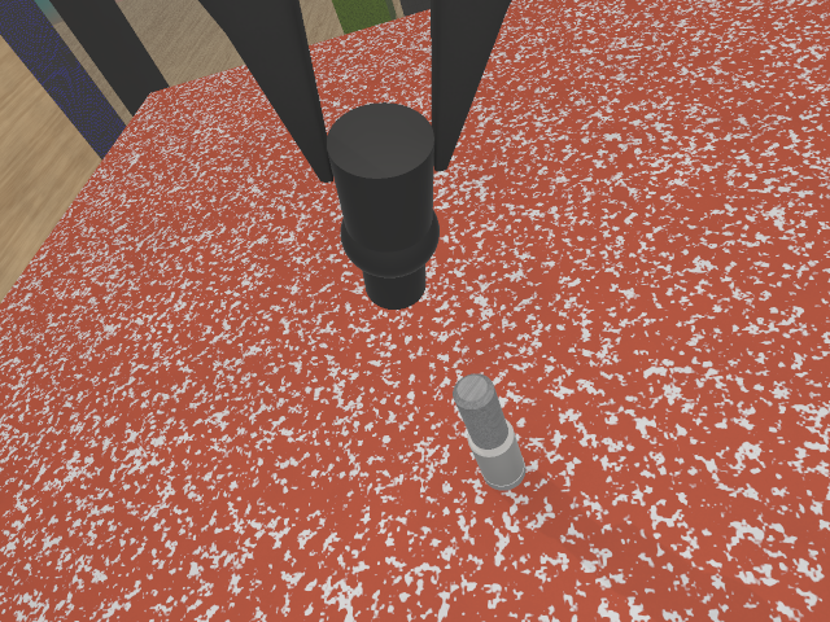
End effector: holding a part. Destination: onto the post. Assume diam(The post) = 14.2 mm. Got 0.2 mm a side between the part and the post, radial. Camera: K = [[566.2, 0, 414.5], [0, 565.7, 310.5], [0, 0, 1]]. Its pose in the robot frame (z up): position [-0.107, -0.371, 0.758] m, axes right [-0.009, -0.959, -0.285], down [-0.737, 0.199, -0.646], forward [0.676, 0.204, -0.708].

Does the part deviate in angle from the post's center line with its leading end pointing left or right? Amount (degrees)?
11° left
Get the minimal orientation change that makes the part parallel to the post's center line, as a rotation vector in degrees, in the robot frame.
[-15, 12, 0]
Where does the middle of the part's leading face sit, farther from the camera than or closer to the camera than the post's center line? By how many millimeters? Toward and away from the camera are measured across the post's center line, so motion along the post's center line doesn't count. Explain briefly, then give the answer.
Leading end at (395, 284), post at (472, 387)
Gap along the axis ≈ 26.7 mm
Pushed straight on, it lands at (417, 333)
Its miss has a component of 71.3 px farther from the camera
Scale that way ≈ 2.21 px/mm
Offset = 71.3 / 2.21 = 32.3 mm
So: 32.3 mm farther
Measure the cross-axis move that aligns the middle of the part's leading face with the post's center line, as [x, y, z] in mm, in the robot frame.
[-28.4, -18.4, 0.0]
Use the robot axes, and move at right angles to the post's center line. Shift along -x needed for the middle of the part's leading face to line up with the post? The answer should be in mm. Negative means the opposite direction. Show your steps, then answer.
Move right ≈ 10.0 mm, along [0.27, -0.96, 0.00]
Move farther from the camera ≈ -32.3 mm, along [0.96, 0.27, 0.00]
x: 10.0 × 0.27 + -32.3 × 0.96 = -28.3 mm
So: 28.3
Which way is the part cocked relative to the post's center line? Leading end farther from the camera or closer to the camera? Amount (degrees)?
15° farther
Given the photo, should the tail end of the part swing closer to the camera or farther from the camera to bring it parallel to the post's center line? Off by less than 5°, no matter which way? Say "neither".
Farther
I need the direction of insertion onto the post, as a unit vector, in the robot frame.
[0.00, 0.00, -1.00]
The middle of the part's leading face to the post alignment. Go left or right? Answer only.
Right
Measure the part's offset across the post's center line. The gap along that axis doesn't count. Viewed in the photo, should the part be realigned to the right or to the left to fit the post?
Right
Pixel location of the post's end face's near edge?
(477, 399)
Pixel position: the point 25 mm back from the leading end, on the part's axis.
(390, 238)
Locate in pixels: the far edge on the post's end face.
(466, 376)
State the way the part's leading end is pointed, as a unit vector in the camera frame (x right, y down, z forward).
[0.03, 0.51, 0.86]
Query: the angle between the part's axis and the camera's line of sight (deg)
34
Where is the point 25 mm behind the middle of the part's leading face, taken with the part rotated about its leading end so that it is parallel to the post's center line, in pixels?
(370, 229)
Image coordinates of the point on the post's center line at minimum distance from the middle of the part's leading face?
(452, 338)
